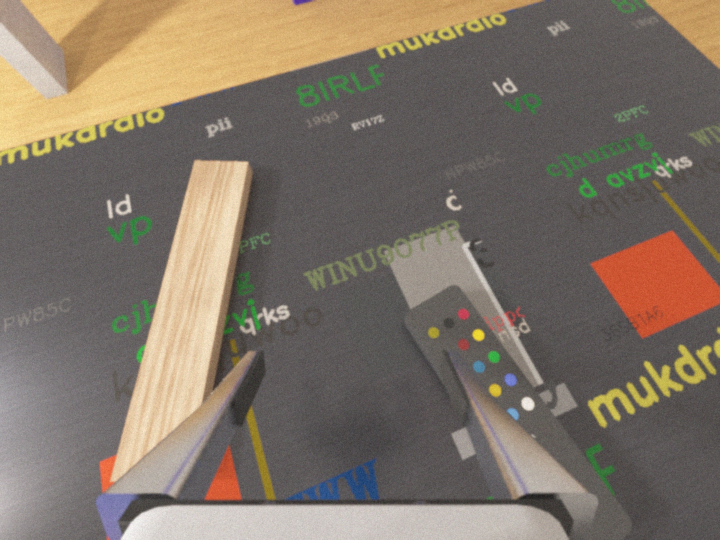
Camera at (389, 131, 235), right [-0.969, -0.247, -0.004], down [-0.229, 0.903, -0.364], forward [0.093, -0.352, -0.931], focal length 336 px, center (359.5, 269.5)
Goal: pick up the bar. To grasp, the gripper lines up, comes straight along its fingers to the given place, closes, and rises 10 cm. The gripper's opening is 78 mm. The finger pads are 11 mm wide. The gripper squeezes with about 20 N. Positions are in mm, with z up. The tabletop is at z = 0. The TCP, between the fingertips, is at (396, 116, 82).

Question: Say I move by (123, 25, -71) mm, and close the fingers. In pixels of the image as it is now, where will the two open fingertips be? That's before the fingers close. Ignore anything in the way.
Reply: (102, 364) and (222, 363)

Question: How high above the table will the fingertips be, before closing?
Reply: 11 mm

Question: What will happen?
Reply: It's held firmly, and lifts cleanly.
